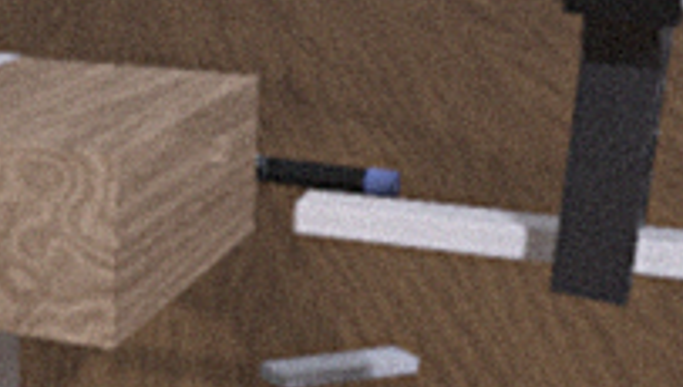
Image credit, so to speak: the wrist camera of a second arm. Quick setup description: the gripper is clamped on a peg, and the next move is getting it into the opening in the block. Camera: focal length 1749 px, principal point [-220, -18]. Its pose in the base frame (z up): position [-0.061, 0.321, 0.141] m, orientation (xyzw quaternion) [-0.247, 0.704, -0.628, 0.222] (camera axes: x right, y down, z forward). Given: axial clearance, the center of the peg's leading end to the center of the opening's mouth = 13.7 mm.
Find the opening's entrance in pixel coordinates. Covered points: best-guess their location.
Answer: [218, 151]
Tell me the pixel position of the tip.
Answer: [301, 210]
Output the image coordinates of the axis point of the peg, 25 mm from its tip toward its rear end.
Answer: [464, 229]
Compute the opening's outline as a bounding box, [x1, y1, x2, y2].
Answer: [210, 130, 227, 172]
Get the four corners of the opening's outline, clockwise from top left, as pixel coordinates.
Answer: [211, 140], [227, 130], [226, 162], [210, 172]
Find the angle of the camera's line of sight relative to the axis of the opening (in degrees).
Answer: 75.0°
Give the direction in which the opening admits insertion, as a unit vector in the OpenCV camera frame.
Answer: [-0.87, -0.05, 0.49]
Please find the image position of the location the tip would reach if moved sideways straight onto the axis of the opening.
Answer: [302, 160]
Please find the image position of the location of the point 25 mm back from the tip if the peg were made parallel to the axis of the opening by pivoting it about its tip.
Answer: [464, 229]
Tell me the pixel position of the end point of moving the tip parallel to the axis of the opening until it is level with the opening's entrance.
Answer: [217, 201]
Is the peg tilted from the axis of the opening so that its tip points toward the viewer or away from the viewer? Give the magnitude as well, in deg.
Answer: toward, 0.1°
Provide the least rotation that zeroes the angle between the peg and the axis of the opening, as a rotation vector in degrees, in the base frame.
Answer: [0, 0, 0]
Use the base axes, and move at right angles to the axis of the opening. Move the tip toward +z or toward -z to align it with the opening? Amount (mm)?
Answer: +z, 8 mm
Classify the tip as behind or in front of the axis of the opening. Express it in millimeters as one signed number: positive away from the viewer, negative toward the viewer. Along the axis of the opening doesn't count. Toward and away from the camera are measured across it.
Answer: 2
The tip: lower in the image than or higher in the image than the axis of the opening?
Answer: lower
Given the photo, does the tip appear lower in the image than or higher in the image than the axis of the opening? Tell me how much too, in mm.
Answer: lower, 8 mm
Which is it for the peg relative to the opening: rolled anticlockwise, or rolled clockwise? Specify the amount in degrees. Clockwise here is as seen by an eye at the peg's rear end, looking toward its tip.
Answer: Hard to tell from this view: somewhere between 17.0° clockwise and 11.0° anticlockwise. I'd look again from closer, or from another side.
